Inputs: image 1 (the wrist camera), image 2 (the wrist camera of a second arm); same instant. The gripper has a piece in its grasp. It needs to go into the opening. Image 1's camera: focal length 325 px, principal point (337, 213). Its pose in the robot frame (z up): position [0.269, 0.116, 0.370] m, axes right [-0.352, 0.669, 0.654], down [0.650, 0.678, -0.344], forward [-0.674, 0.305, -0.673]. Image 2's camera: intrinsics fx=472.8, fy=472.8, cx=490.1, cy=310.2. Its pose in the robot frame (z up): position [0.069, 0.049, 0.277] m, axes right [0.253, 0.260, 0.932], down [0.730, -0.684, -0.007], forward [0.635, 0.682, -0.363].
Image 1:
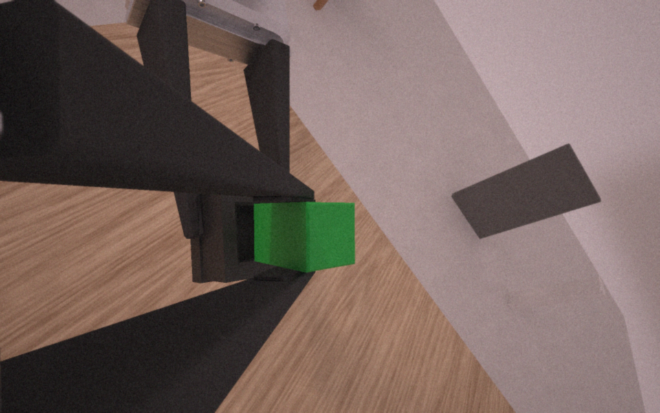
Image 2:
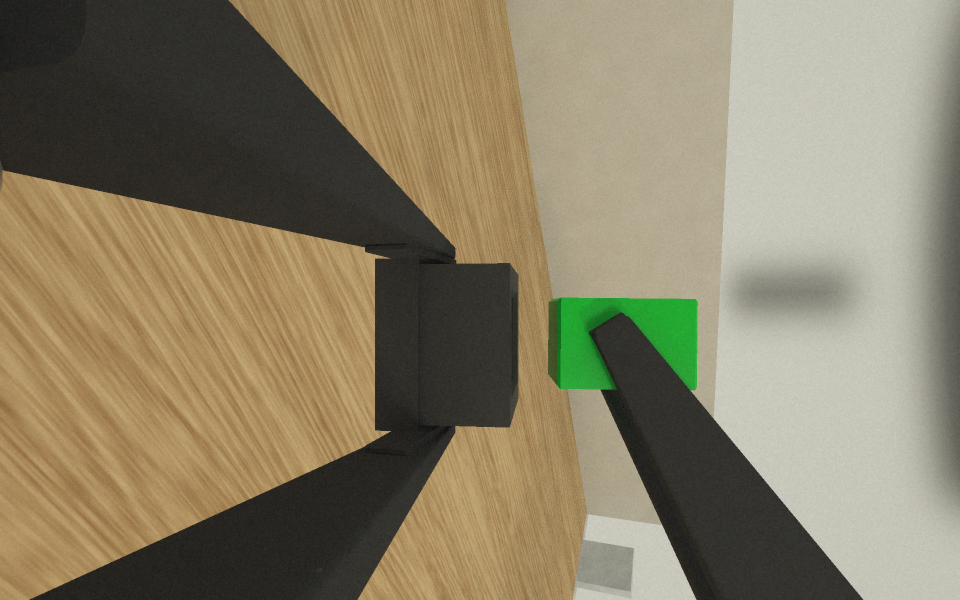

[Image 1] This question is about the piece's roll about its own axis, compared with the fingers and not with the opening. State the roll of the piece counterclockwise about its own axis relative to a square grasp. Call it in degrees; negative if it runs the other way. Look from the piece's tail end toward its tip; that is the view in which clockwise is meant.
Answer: 0
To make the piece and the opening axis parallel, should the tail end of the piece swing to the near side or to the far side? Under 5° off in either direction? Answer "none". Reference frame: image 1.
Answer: none
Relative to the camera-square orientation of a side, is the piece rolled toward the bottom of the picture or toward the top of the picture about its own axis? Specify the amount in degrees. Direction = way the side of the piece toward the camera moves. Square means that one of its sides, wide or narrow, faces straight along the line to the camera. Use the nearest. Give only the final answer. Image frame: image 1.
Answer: Down, 7°
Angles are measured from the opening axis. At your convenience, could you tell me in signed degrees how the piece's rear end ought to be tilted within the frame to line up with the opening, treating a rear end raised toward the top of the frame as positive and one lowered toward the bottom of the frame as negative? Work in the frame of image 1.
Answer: +6°
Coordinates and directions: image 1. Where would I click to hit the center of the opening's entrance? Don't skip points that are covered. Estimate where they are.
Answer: (264, 232)
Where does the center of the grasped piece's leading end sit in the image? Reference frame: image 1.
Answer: (277, 230)
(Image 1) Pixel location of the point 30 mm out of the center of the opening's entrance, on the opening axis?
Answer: (299, 228)
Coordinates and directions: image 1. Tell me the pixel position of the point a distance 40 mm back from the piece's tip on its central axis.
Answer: (332, 235)
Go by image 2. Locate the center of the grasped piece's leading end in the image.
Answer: (552, 340)
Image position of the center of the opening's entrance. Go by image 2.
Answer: (514, 340)
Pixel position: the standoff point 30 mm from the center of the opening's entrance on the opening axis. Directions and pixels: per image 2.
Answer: (610, 340)
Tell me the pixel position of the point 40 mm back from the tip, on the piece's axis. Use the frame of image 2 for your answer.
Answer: (678, 341)
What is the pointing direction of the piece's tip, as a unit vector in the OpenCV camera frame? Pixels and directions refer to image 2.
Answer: [-1.00, -0.01, 0.02]
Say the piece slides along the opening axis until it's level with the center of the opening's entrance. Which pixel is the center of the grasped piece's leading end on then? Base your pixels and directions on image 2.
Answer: (514, 340)
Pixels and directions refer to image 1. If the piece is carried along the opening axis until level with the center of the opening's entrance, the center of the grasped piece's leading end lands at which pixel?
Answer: (264, 232)
